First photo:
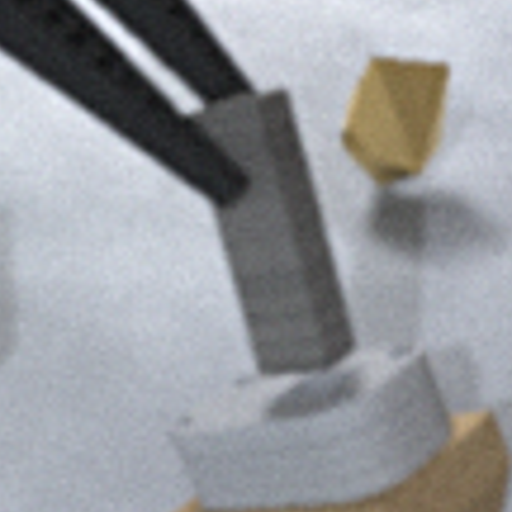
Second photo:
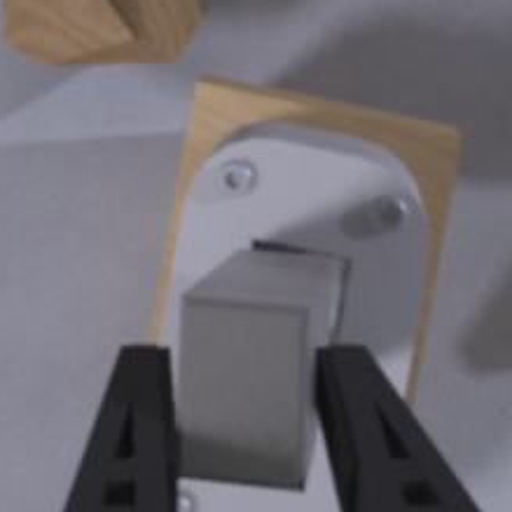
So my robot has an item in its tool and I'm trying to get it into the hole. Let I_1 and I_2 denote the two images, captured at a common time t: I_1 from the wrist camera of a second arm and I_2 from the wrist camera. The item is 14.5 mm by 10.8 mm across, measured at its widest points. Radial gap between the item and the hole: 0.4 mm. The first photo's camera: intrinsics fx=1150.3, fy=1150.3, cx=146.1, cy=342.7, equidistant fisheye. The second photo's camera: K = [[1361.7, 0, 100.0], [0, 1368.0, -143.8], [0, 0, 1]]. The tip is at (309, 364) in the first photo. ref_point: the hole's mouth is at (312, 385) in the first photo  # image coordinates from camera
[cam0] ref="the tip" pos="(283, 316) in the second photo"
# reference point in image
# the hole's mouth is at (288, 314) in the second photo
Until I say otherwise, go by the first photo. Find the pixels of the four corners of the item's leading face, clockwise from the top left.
(265, 376), (291, 357), (352, 352), (327, 372)
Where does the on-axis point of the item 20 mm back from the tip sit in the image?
(279, 256)
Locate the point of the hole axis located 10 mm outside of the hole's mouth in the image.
(291, 334)
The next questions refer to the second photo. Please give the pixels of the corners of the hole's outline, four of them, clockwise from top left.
(252, 239), (348, 262), (325, 389), (229, 365)
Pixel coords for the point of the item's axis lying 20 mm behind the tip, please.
(269, 342)
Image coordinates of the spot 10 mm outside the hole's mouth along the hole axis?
(284, 338)
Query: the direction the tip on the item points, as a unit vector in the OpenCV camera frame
[0.20, 0.19, 0.96]
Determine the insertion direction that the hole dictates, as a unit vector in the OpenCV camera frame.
[0.19, 0.05, 0.98]
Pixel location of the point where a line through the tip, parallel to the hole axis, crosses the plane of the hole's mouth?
(285, 307)
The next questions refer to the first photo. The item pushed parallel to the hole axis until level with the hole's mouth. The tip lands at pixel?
(317, 384)
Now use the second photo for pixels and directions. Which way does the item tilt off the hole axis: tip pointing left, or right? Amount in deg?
2.6° right
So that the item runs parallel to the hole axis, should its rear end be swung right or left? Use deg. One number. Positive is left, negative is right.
-2.6
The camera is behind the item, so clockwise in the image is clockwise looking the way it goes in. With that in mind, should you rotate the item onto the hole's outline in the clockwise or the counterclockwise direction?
Rotate it in the clockwise direction.
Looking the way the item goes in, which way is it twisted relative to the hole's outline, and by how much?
Counterclockwise, 9.0°
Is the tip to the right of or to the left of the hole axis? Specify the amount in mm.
1 mm left
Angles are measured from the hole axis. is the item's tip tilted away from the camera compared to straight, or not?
yes
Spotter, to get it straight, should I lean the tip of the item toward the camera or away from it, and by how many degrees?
Toward the camera, 7.7°
